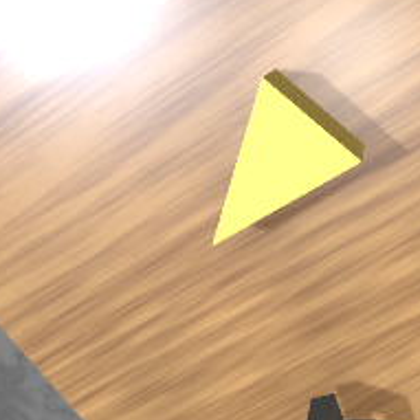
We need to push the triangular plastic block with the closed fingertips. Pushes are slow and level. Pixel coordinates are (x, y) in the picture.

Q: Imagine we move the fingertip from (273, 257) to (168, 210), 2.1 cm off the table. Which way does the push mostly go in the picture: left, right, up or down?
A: left

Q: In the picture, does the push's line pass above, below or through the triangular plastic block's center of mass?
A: Below it

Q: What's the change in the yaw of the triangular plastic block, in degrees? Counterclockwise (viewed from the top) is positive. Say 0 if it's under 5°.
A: -23
